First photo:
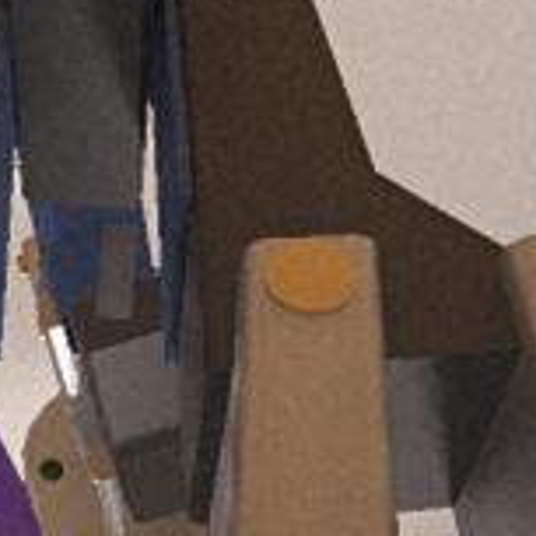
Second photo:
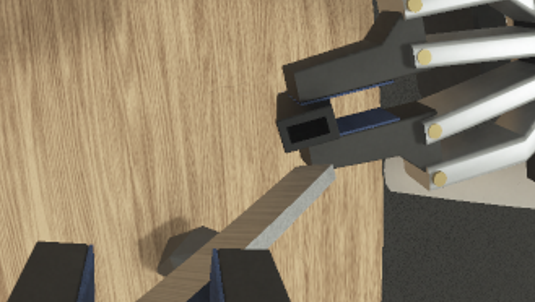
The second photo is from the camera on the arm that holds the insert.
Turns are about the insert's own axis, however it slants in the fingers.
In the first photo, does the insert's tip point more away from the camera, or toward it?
Toward

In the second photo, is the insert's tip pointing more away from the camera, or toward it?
Away

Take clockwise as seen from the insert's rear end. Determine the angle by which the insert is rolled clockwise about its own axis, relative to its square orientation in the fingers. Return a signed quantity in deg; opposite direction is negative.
-27
